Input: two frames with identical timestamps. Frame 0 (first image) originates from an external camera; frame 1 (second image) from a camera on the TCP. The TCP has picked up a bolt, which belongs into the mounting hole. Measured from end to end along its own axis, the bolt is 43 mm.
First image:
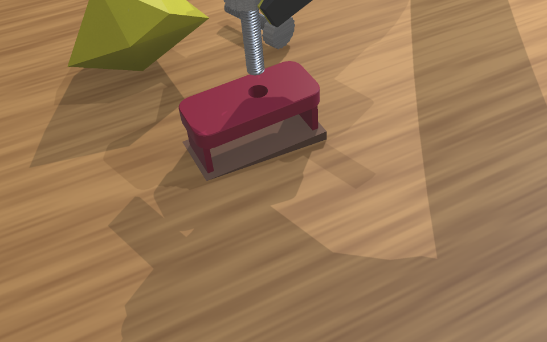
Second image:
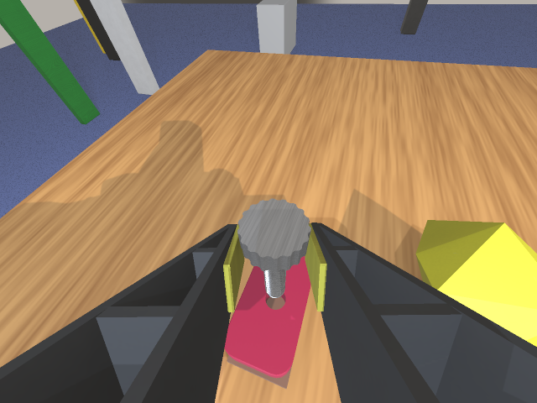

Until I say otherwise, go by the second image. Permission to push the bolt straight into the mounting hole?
Yes. It's lined up and straight, so slide it straight in.

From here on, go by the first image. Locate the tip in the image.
(255, 70)

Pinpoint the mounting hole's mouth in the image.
(257, 91)

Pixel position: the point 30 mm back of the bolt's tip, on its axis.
(249, 9)

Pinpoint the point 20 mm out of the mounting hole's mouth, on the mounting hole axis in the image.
(254, 54)

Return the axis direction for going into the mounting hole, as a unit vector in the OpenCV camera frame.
[0.07, 0.69, 0.72]

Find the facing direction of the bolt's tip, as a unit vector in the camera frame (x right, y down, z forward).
[0.07, 0.69, 0.72]

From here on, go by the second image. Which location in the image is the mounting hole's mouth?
(275, 298)

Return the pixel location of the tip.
(275, 288)

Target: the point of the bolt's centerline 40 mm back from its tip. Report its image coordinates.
(274, 231)

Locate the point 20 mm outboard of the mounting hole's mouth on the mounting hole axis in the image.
(275, 280)

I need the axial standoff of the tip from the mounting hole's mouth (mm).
11.8 mm

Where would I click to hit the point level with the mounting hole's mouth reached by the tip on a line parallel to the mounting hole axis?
(275, 298)

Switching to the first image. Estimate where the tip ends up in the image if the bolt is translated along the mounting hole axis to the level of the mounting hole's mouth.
(258, 91)
